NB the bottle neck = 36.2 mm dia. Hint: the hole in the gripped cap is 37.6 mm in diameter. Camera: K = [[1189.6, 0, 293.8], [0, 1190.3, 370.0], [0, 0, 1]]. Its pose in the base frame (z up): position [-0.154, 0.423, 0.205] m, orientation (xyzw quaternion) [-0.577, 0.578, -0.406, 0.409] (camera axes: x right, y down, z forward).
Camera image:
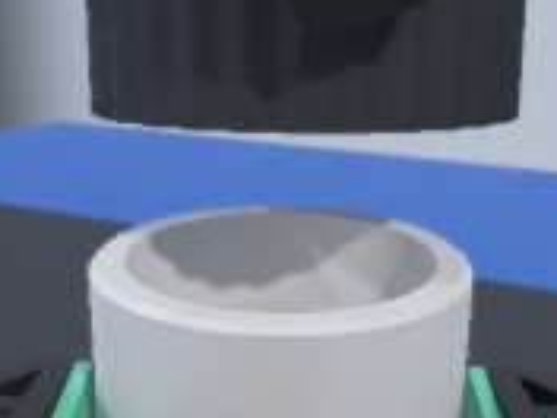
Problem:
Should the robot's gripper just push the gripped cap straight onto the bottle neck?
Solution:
No. Swing the gripped cap's back end 6.7 deg toward the camera, pivoting on its leading end. Move the gripped cap 2.1 mm left and 11.8 mm toward the camera. Then push it straight on.
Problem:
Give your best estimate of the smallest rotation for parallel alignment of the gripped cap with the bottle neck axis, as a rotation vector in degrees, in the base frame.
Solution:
[0, -7, 0]
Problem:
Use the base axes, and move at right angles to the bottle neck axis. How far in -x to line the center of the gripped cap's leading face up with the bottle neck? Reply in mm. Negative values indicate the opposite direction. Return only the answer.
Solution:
11.8
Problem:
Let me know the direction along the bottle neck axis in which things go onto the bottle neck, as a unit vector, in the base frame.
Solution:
[0.08, 0.02, -1.00]
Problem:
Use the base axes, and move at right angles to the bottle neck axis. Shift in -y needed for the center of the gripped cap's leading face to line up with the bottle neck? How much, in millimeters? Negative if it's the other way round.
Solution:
-2.1
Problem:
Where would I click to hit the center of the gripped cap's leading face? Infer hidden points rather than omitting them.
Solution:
[304, 112]
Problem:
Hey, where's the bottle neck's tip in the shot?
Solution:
[281, 257]
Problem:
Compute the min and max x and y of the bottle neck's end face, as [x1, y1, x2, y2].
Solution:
[97, 206, 464, 324]
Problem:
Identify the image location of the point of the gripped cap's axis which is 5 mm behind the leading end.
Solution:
[305, 60]
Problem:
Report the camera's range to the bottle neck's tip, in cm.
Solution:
11.4 cm
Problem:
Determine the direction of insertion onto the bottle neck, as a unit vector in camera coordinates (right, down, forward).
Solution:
[-0.02, 0.91, 0.40]
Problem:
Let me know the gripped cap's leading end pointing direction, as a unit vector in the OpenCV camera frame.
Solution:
[-0.01, 0.96, 0.30]
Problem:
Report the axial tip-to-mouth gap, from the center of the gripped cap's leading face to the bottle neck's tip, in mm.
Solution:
11.4 mm
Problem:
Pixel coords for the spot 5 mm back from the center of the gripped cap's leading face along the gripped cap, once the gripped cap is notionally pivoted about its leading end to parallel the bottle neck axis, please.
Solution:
[305, 61]
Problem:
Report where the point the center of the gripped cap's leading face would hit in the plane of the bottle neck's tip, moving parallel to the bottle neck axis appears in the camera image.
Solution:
[302, 221]
